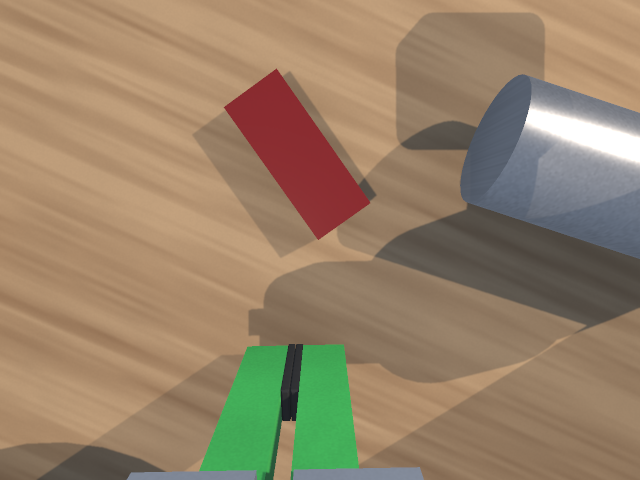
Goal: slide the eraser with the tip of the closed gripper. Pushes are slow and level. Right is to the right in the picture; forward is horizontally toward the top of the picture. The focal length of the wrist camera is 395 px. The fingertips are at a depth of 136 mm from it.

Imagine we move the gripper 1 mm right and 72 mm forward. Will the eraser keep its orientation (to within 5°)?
No
